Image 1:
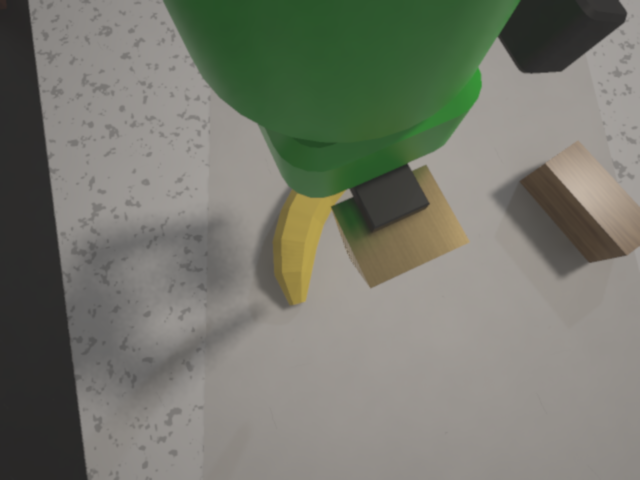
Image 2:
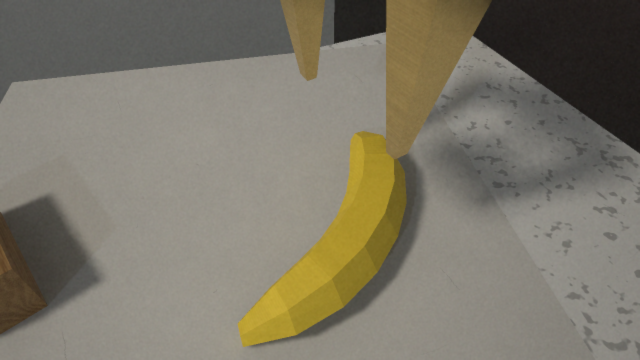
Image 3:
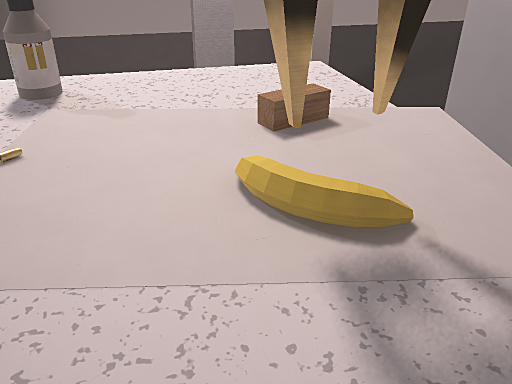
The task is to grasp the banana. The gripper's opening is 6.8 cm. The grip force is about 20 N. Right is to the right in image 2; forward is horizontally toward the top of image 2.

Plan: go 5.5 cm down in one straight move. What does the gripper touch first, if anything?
The banana
